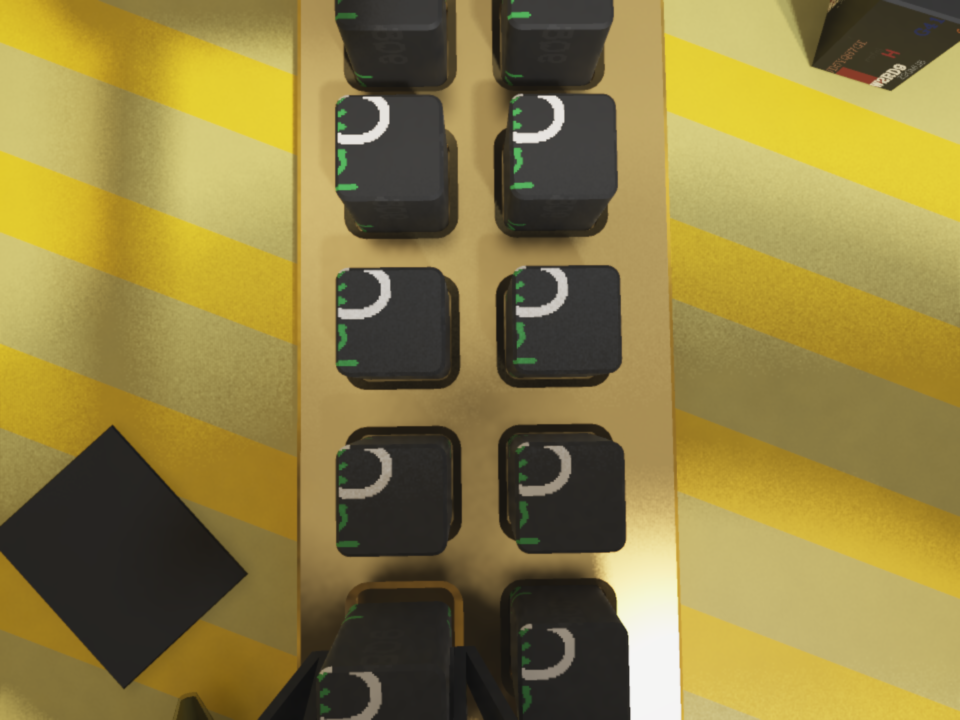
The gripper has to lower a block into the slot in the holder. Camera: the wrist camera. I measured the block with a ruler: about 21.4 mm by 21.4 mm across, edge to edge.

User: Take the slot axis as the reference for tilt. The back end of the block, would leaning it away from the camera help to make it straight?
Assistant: No
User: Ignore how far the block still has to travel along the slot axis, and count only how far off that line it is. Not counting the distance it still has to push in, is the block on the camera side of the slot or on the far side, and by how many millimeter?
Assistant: On the camera side, 1.8 mm.
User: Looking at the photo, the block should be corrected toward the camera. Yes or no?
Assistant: No
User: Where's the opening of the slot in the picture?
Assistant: (404, 641)
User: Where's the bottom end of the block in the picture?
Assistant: (400, 652)
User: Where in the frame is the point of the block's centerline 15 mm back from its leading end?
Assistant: (392, 687)
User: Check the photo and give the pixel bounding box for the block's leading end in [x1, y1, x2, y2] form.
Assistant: [350, 603, 449, 701]
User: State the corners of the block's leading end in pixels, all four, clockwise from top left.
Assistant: (350, 606), (447, 603), (449, 698), (353, 701)
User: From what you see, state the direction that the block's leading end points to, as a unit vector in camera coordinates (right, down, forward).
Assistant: [-0.01, -0.02, 1.00]
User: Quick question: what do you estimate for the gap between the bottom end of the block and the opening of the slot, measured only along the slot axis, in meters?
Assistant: 0.0118
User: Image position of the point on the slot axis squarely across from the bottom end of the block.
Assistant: (398, 661)
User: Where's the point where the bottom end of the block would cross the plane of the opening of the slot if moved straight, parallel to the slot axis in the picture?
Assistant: (405, 633)
